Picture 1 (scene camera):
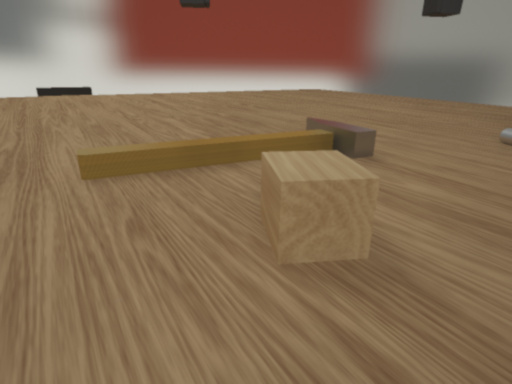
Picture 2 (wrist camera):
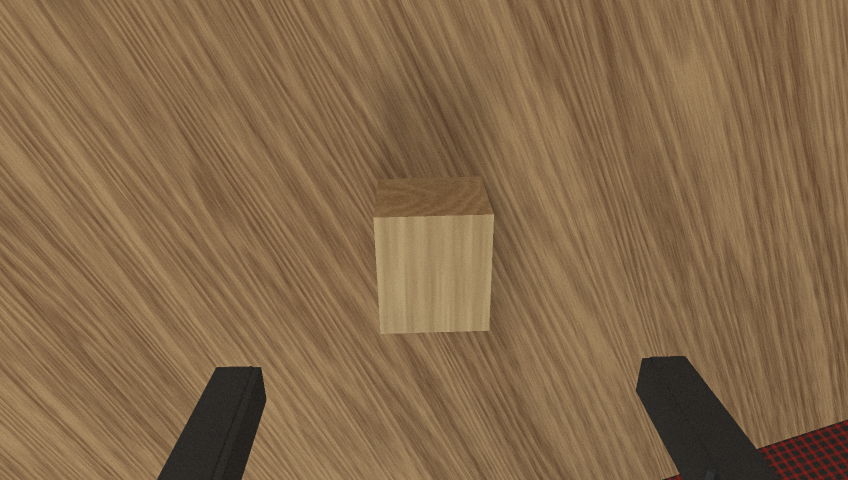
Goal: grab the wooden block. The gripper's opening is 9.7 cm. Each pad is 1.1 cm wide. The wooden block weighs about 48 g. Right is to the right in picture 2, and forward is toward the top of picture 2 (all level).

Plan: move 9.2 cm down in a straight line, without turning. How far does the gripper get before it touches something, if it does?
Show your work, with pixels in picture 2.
Path of the gripper's tip: (452, 378) to (435, 227)
Height above the table: 10.4 cm to 1.2 cm
Nothing is in the way.
Answer: All the way
